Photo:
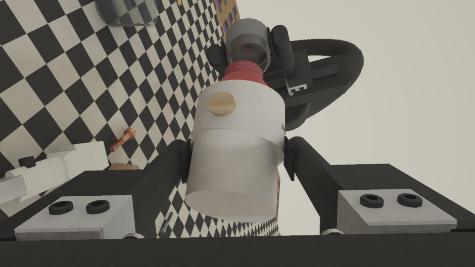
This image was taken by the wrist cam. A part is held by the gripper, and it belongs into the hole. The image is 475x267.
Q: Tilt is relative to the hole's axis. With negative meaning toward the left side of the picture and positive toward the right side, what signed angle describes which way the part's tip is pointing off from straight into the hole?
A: +6°
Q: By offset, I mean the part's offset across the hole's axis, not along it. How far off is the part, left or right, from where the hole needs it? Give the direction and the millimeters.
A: 3.2 mm left
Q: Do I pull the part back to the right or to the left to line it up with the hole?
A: right
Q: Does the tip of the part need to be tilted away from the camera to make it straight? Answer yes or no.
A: yes
